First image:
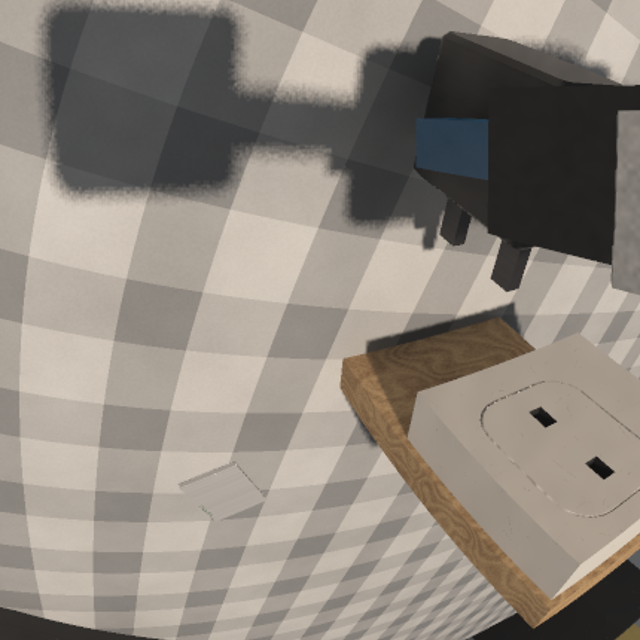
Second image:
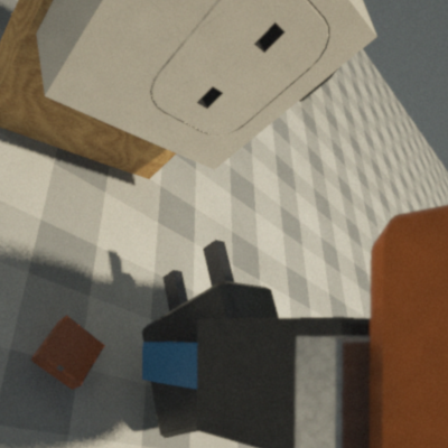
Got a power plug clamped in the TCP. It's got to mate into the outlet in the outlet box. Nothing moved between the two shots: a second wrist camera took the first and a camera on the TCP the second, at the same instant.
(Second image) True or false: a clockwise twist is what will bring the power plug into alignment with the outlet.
True

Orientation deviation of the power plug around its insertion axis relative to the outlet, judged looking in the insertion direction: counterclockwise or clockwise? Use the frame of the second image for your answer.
counterclockwise

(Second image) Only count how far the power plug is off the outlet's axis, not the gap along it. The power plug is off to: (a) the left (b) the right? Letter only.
a

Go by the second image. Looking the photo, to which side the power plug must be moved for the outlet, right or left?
Right

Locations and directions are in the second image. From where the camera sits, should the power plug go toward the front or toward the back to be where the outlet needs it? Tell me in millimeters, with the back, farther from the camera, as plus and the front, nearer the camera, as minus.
-32 mm
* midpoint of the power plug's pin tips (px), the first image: (476, 262)
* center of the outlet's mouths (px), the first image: (570, 442)
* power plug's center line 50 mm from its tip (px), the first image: (526, 77)
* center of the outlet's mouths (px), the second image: (237, 70)
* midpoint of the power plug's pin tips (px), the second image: (191, 259)
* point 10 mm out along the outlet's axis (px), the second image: (246, 99)
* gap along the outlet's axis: 36 mm
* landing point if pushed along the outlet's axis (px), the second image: (171, 167)
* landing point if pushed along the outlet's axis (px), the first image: (450, 362)
